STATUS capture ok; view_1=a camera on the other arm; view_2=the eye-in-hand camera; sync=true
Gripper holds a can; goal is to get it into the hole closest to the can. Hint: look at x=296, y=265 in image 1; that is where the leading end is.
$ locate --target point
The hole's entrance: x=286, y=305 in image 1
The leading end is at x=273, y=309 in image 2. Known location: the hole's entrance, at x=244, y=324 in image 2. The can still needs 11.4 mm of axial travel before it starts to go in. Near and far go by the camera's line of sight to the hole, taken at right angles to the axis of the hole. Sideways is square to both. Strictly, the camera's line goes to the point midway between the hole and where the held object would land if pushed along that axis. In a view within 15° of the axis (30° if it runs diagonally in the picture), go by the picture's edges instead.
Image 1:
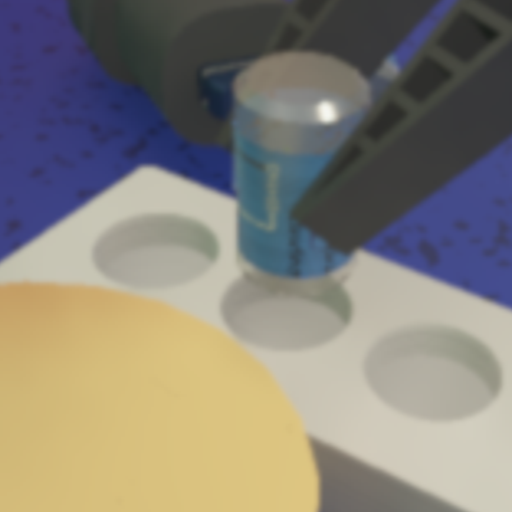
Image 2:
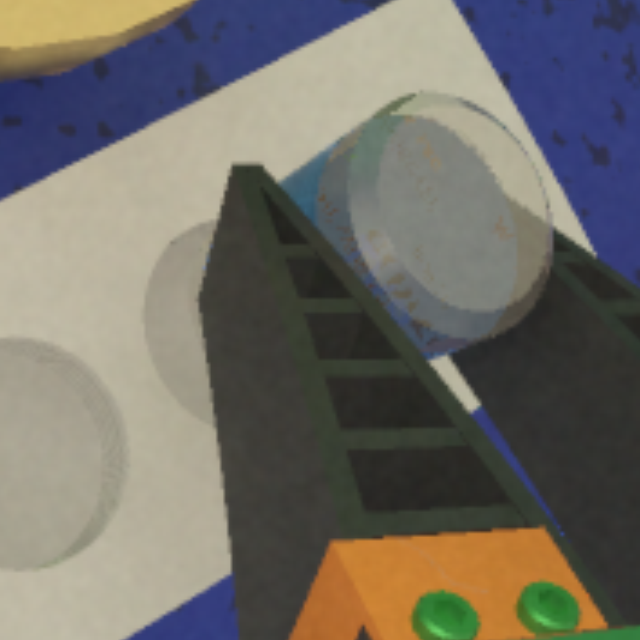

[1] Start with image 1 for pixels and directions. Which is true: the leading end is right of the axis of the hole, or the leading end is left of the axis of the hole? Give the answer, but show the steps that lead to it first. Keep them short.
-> Leading end at x=296, y=265, hole at x=286, y=305
Gap along the axis ≈ 11.4 mm
Pushed straight in, it lands at x=294, y=309
Its miss has a component of 8.0 px right
Scale that way ≈ 4.97 px/mm
Offset = 8.0 / 4.97 = 1.6 mm
=> Right
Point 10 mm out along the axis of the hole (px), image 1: x=287, y=267
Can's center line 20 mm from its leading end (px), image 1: x=299, y=179
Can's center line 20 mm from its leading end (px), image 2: x=358, y=264
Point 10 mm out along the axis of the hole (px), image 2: x=280, y=305
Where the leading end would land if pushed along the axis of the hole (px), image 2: x=232, y=331
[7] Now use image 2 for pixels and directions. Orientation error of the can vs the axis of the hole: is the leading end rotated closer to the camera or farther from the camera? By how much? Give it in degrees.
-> 0°
